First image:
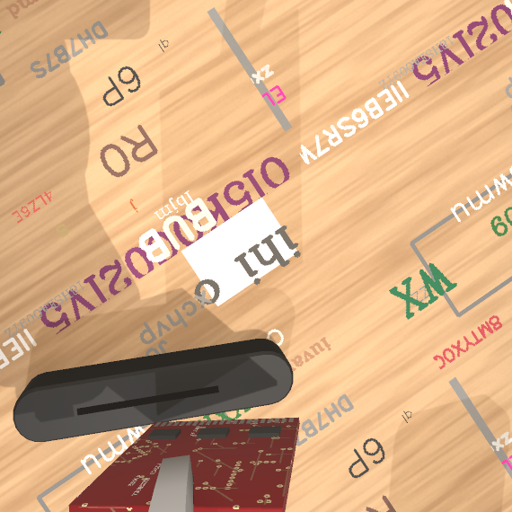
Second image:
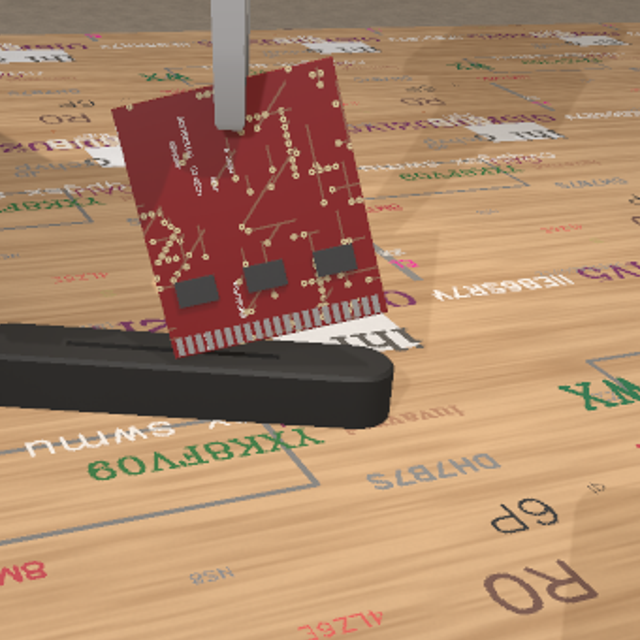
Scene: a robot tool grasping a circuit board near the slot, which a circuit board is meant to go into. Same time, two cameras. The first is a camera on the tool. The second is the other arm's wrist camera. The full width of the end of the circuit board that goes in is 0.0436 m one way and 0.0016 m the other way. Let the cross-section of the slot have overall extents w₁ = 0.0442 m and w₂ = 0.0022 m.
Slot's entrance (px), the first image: [148, 400]
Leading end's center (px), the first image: [224, 422]
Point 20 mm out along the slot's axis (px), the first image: [144, 437]
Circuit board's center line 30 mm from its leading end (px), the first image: [197, 466]
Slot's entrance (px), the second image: [173, 350]
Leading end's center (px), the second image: [281, 335]
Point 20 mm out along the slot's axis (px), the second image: [175, 259]
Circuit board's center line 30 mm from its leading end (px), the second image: [246, 188]
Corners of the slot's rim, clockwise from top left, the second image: [67, 340], [279, 354], [279, 359], [65, 345]
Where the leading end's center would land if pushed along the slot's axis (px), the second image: [279, 370]
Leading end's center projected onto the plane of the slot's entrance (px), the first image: [221, 408]

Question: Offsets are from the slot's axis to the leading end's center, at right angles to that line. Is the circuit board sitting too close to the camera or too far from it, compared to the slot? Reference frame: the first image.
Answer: Too far

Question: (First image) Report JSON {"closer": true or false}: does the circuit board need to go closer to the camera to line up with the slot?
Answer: {"closer": true}

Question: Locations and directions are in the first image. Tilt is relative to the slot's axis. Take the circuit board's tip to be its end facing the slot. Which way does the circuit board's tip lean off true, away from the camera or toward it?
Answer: Away

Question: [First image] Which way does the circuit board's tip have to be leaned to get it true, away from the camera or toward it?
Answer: Toward

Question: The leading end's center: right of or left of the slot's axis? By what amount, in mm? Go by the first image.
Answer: Right, 22.6 mm

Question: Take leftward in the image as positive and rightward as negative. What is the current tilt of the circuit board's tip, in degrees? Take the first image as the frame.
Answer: -18°

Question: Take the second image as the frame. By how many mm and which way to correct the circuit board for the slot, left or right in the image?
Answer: 21.8 mm left

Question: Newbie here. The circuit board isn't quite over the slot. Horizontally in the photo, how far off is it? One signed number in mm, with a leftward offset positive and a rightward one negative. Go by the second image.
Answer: -21.8 mm

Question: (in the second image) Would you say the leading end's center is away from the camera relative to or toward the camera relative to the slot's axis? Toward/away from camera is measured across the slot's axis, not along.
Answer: Toward
